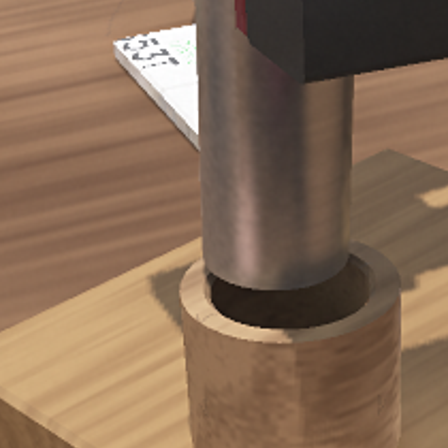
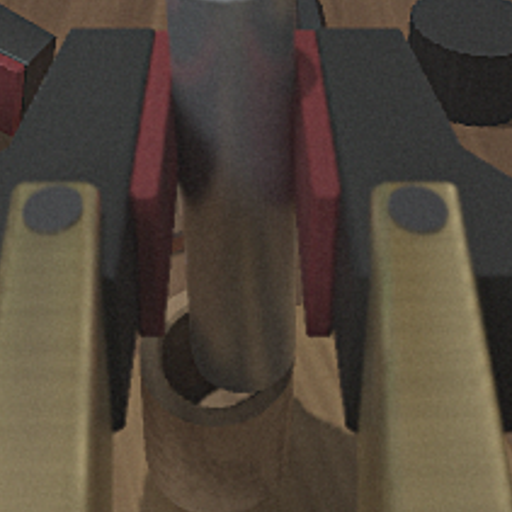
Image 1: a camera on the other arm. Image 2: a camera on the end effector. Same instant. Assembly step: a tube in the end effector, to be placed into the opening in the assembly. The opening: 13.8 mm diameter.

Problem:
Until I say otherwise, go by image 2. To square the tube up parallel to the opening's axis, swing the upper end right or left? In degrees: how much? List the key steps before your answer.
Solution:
Leading end at (243, 341)
30 mm back along its center line: (235, 146)
If it were straight, that would be at (244, 141)
The difference has a component of 8.8 px left
At about 9.25 px/mm, that's 8.8 / 9.25 = 1.0 mm
Its upper end leans asin(1.0 / 30) = 2° that way, so its leading end points right
So: 2 deg right
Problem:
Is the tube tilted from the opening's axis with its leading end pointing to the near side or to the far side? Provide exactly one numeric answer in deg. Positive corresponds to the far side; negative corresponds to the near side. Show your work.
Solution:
If it were straight, the tube would be seen about 39° from end-on
It's seen about 37° from end-on
Its upper end leans 39 - 37 = 2° to the near side, so its leading end points to the far side
So: 2
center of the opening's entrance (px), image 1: (289, 284)
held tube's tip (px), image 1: (275, 252)
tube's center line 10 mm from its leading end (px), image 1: (275, 147)
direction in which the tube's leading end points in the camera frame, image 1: [0.02, 0.82, 0.58]
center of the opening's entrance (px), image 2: (217, 349)
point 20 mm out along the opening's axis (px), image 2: (215, 222)
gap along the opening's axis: 1.5 mm
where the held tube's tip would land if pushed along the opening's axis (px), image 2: (243, 350)
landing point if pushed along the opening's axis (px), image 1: (276, 267)
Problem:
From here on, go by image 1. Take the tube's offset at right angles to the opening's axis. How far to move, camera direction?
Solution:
3.0 mm toward the camera.
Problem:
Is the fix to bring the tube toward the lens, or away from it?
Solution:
Toward the lens, 3.0 mm.
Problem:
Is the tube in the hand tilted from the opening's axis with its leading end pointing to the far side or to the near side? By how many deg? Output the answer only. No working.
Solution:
1 deg to the far side
